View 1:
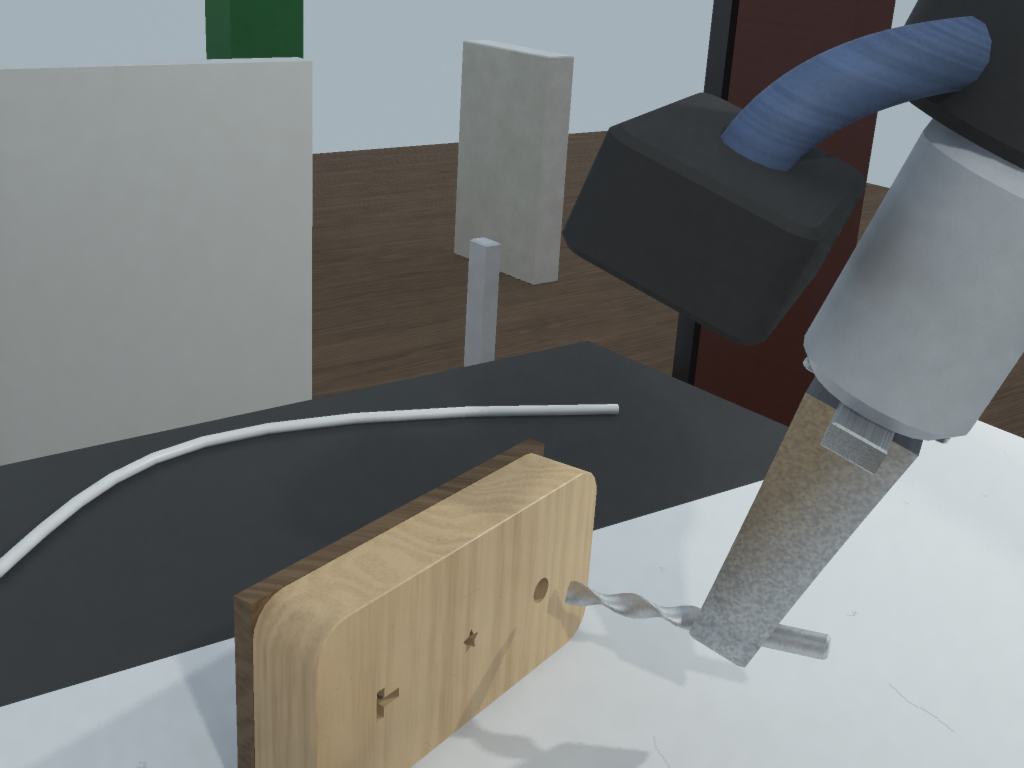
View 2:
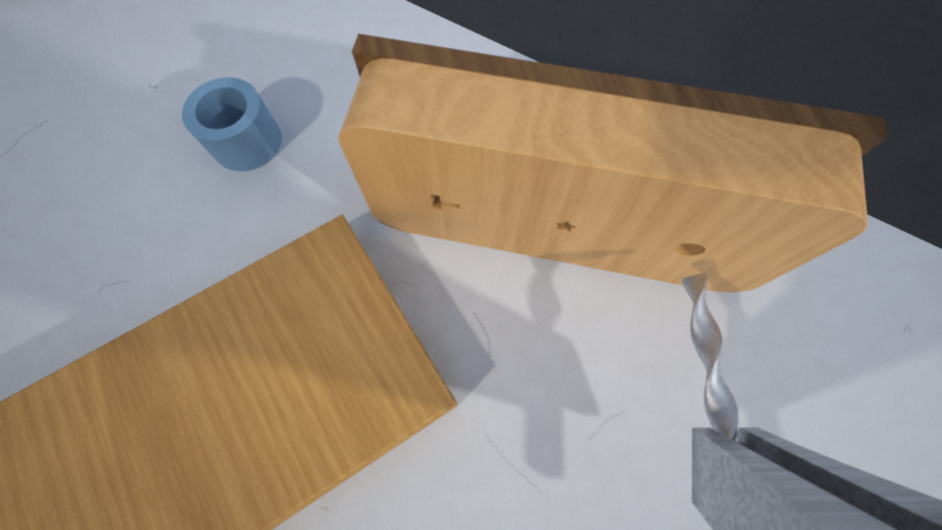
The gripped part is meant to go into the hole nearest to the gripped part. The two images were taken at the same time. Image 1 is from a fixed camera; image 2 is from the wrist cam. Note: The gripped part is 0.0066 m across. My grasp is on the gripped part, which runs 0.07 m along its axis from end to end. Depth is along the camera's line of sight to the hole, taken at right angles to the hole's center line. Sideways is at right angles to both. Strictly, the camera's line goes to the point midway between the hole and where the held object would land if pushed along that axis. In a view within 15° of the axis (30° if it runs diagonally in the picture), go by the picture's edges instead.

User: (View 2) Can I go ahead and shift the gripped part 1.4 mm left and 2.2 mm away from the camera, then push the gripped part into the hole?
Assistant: No. Tilt the gripped part's rear end 12° left, pivoting on its leading end. Then make that move, and slide it straight in.
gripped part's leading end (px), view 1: (568, 591)
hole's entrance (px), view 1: (541, 590)
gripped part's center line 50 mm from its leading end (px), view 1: (749, 630)
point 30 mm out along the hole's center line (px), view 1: (635, 627)
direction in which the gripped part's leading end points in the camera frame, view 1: [-0.92, -0.14, 0.36]
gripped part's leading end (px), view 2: (694, 276)
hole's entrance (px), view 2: (689, 249)
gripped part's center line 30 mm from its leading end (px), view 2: (719, 400)
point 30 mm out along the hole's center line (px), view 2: (683, 362)
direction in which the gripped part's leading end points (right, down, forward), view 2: [0.00, -0.92, 0.39]
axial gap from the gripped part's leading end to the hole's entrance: 8.6 mm
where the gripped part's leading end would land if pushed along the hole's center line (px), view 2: (695, 246)
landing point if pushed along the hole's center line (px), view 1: (542, 581)
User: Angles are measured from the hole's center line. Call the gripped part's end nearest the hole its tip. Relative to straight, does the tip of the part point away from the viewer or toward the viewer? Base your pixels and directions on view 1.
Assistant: toward
